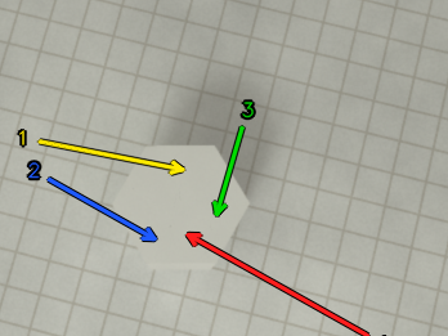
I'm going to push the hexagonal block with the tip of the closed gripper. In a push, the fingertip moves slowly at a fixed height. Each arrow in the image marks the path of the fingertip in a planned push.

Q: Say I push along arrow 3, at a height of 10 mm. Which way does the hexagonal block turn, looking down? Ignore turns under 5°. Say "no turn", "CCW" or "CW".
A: CW
